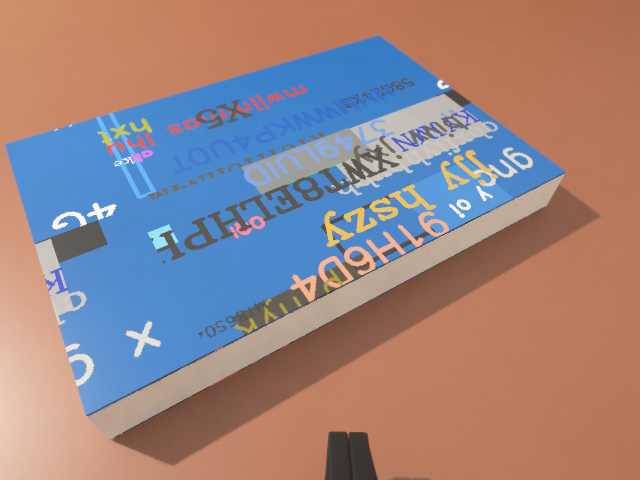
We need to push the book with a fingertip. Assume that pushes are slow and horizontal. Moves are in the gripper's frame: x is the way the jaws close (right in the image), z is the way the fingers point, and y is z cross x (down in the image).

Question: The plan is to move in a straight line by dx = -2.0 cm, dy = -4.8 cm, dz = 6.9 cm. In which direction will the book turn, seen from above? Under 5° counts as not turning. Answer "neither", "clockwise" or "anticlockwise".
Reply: neither
